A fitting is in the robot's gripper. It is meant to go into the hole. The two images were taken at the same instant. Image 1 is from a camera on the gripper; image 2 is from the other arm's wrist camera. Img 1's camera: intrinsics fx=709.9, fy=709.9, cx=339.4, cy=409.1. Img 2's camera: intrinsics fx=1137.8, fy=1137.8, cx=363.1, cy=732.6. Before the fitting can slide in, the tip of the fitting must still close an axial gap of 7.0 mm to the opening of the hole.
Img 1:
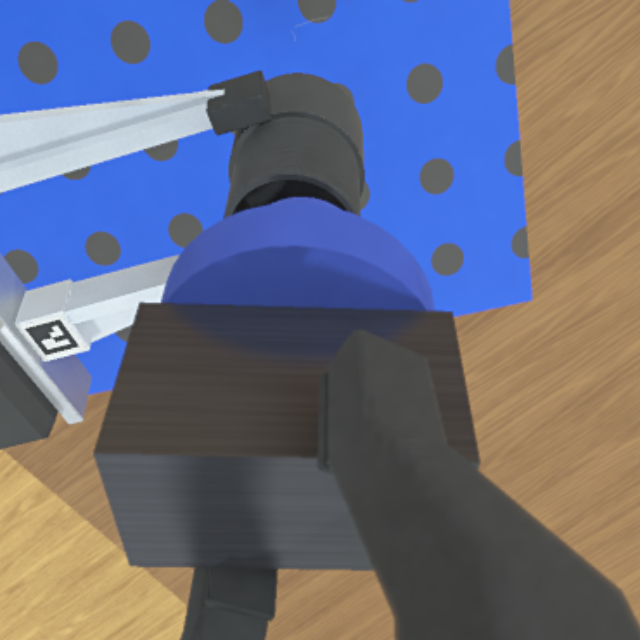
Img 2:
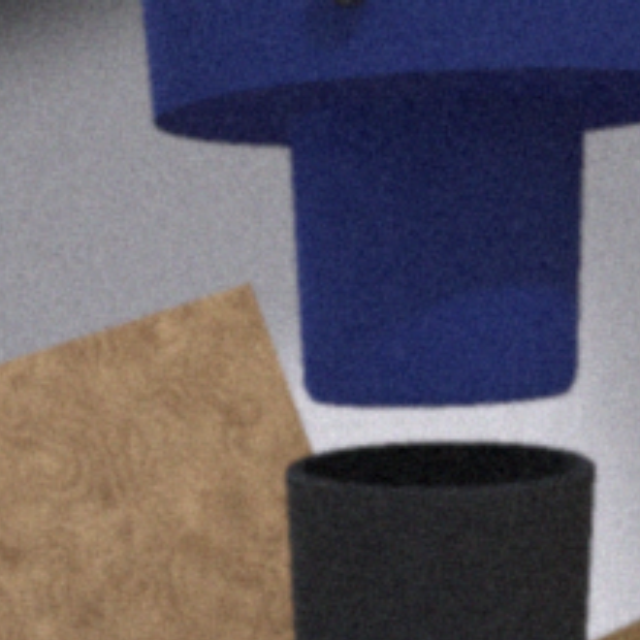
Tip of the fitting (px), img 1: x=303, y=251
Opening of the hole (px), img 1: x=291, y=237
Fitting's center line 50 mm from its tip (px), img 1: x=295, y=398
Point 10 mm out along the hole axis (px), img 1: x=290, y=260
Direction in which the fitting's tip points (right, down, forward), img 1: [-0.01, -0.72, 0.69]
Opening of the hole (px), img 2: x=439, y=462
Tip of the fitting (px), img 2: x=439, y=394
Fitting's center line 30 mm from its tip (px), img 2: x=435, y=90
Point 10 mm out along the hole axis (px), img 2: x=439, y=369
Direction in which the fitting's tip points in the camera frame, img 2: [0.04, 0.93, 0.37]
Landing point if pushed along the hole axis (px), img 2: x=439, y=457
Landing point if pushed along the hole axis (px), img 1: x=304, y=235

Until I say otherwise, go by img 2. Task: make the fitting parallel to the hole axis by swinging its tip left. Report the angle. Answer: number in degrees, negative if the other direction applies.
1

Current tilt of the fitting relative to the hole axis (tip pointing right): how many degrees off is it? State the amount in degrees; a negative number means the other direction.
1

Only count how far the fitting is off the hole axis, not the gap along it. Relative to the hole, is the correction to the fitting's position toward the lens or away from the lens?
Toward the lens

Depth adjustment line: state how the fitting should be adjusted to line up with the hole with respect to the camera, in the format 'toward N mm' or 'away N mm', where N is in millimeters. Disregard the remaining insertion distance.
toward 3.2 mm
